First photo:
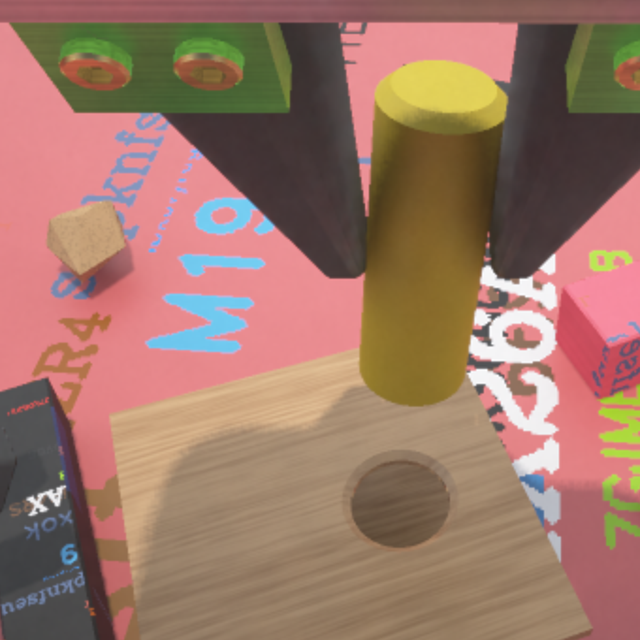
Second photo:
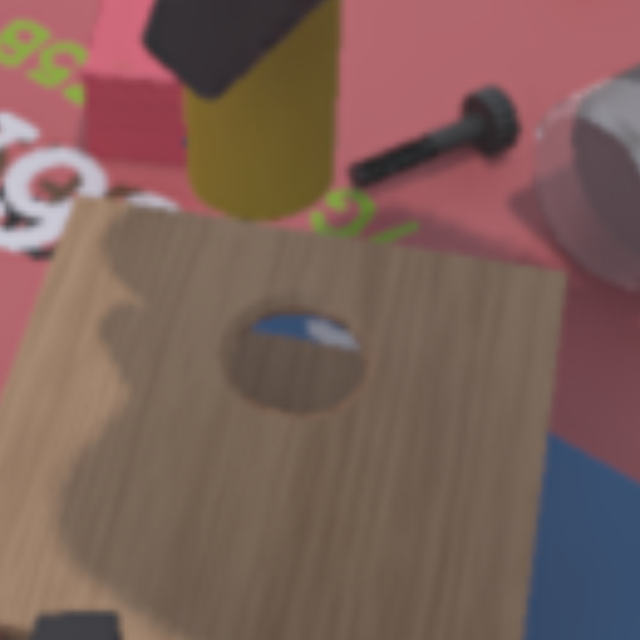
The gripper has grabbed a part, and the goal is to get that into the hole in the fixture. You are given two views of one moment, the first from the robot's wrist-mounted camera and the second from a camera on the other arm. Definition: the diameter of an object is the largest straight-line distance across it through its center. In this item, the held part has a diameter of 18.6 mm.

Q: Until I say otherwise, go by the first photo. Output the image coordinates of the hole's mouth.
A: (400, 498)
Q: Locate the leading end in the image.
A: (411, 374)
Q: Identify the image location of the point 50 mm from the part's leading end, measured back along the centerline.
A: (439, 127)
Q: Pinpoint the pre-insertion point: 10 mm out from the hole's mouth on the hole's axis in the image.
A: (398, 469)
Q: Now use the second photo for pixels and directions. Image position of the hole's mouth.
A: (298, 354)
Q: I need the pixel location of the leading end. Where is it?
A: (261, 185)
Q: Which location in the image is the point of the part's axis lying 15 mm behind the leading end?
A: (261, 87)
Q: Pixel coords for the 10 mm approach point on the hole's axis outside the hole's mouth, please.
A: (302, 308)
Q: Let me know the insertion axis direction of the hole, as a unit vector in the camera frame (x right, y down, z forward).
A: [0.03, 0.56, 0.82]
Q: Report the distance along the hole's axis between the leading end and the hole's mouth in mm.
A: 27 mm
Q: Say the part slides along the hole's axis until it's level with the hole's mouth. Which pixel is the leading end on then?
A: (254, 317)
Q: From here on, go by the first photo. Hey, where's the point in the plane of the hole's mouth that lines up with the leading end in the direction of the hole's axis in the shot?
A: (413, 460)
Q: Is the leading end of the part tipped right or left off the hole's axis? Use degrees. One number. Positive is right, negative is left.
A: -5.4
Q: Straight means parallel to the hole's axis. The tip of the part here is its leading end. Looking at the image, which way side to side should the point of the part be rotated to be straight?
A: Right
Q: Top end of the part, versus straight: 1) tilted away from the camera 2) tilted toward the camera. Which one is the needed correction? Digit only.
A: 2
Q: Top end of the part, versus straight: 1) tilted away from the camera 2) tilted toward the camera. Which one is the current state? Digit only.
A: 1
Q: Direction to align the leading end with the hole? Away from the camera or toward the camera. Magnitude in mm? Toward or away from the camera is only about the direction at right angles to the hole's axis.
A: toward, 8 mm
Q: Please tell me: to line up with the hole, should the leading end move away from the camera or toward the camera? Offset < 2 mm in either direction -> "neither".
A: toward
